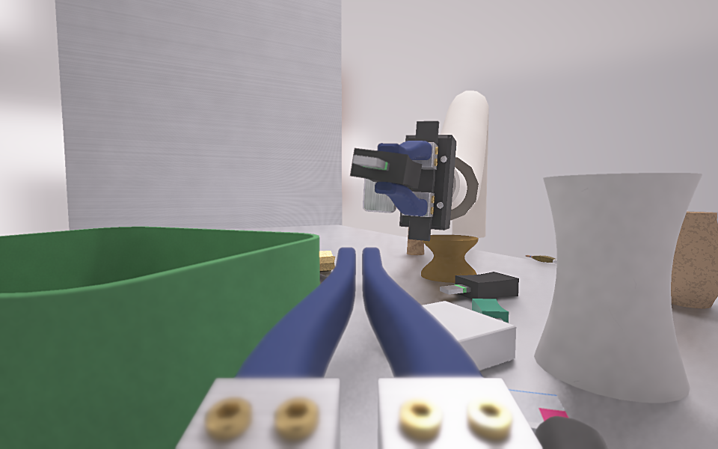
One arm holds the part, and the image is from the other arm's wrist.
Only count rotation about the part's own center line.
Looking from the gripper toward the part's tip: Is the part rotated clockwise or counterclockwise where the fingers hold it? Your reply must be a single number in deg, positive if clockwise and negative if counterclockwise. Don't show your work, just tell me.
-6
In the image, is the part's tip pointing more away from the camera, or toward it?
toward
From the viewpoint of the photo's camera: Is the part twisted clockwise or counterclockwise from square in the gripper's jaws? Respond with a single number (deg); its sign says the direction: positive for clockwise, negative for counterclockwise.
+6
